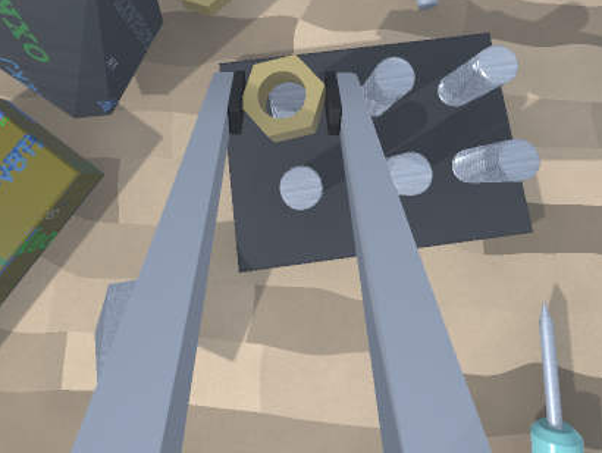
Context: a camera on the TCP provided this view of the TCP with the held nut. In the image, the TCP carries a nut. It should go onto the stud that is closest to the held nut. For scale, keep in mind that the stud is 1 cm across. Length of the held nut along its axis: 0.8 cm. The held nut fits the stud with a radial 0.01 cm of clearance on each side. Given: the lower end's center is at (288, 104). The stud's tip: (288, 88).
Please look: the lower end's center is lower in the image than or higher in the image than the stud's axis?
Lower
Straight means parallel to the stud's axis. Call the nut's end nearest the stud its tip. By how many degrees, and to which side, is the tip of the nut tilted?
9° to the right
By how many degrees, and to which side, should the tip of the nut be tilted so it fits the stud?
9° to the left
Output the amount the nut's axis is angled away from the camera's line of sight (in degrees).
16
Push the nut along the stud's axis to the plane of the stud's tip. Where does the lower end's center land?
(288, 106)
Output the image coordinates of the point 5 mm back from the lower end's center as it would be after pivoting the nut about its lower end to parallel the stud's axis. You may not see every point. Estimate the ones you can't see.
(288, 99)
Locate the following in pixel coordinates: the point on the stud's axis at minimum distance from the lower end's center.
(288, 86)
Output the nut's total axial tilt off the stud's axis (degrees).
10
